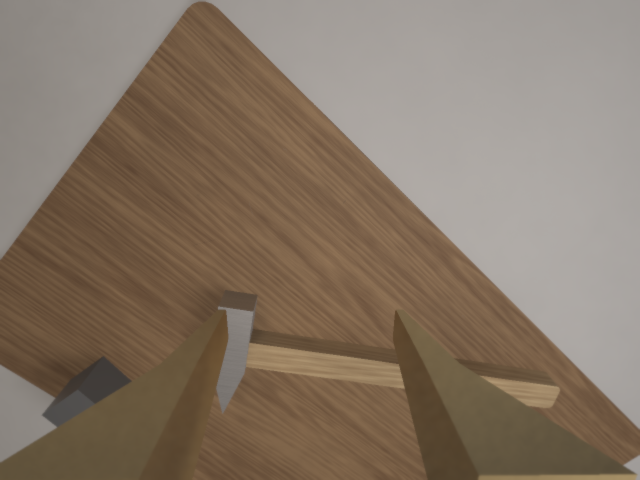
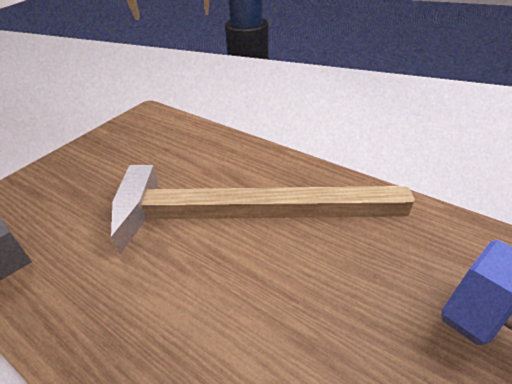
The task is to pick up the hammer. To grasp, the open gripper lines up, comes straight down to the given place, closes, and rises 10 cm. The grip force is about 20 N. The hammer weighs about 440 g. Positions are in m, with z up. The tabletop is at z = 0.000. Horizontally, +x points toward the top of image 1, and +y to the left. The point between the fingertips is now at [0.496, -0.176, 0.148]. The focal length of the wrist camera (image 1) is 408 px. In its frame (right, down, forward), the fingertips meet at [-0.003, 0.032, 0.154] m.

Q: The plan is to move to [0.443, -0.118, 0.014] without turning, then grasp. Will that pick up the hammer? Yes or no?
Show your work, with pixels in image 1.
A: Open fingertips: [188, 285] and [275, 285]
Their height above the table: 0.014 m
Way in: clear.
Between the pads: nothing. They close 0.004 m to the side of it.
Answer: No

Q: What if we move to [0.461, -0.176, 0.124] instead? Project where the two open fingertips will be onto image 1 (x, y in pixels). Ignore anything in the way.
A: [243, 361] and [379, 361]

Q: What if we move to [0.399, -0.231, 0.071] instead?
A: [349, 388] and [446, 387]

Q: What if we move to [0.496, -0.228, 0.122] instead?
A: [356, 290] and [498, 290]

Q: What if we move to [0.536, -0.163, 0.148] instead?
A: [178, 223] and [362, 224]
